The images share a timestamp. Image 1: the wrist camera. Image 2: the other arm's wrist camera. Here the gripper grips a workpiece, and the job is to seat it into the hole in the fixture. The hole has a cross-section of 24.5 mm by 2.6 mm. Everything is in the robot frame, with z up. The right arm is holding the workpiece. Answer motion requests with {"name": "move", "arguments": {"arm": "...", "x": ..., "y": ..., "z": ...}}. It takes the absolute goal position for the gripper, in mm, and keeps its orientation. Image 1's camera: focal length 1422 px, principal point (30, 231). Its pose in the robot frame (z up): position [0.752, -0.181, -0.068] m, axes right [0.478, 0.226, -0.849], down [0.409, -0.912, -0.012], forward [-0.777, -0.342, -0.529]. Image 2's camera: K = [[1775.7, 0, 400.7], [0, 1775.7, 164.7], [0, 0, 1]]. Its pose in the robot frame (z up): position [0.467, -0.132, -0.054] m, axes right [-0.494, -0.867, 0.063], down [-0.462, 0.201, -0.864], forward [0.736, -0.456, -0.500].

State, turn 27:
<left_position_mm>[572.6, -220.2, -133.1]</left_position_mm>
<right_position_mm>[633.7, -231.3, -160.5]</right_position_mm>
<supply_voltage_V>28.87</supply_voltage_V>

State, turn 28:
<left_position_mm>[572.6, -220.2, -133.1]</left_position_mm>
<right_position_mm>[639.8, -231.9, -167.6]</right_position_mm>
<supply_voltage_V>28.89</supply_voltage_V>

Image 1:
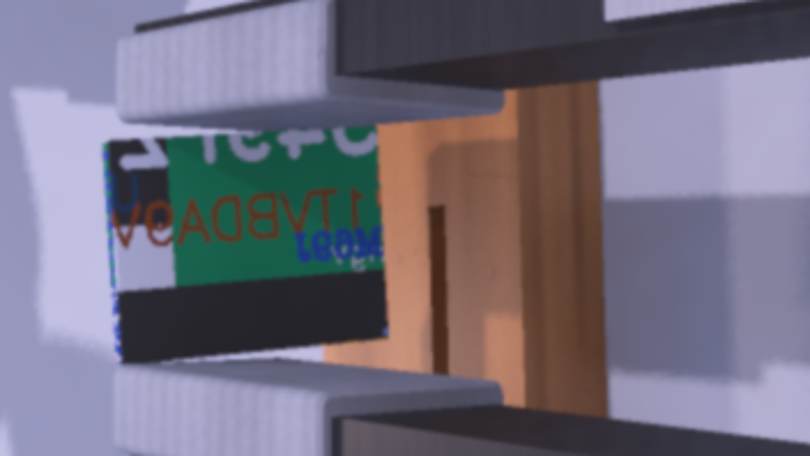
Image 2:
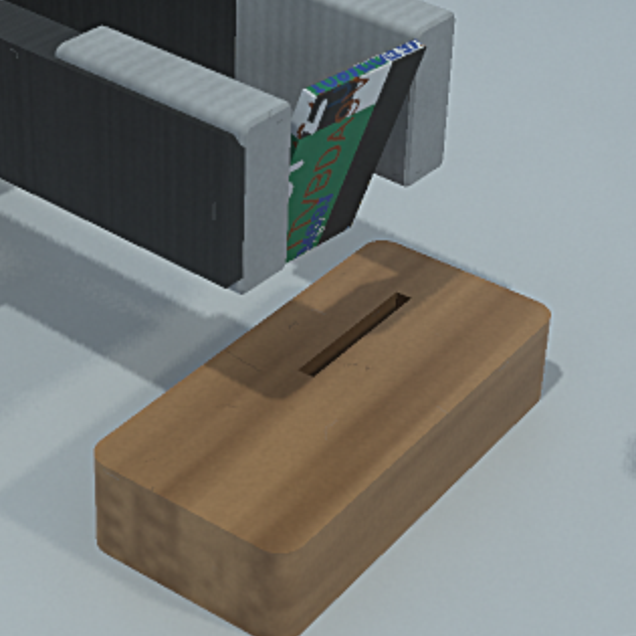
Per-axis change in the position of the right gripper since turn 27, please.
[6.1, -0.6, -7.1]
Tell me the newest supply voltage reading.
28.89 V
